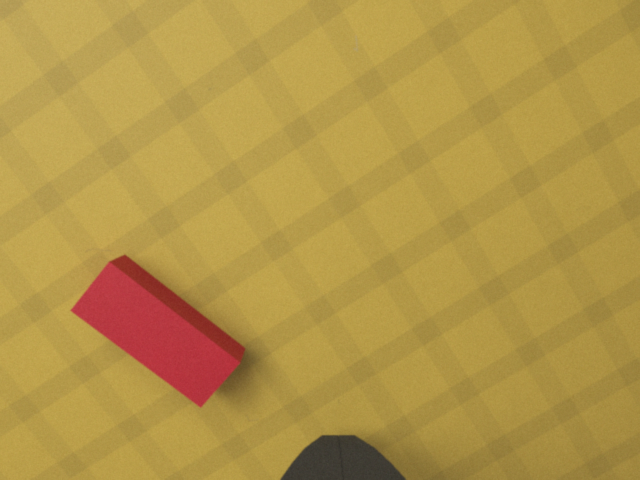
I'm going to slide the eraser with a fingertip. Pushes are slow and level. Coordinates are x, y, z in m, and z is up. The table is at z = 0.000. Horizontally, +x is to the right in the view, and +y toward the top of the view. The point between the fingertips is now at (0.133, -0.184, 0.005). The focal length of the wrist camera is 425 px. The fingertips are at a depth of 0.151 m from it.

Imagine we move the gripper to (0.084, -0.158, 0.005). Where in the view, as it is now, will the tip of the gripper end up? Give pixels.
(193, 373)

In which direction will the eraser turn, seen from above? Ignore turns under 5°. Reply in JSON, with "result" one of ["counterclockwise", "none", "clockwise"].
{"result": "clockwise"}
